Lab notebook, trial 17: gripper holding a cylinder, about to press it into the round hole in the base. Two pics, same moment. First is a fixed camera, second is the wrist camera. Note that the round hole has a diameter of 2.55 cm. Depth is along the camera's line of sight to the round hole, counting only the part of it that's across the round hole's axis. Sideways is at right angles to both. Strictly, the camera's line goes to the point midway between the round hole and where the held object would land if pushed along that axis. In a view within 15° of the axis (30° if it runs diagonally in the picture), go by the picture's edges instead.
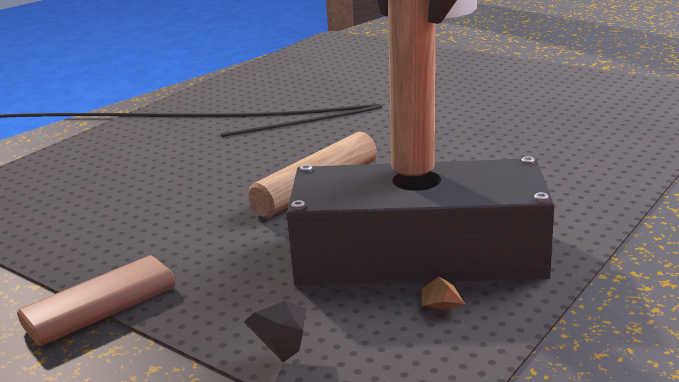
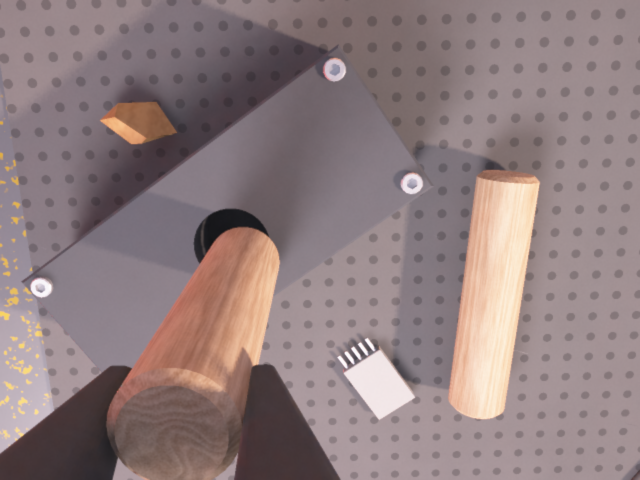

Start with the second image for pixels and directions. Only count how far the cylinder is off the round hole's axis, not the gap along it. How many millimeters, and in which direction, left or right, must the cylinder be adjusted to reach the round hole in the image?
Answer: 5.7 mm, left
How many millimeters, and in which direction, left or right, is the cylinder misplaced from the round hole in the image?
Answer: 5.7 mm, right
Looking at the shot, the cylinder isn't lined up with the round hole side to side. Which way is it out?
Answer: Right
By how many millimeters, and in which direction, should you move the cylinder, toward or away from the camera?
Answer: 1.2 mm toward the camera
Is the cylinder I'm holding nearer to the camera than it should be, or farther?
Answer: It's farther than it should be.
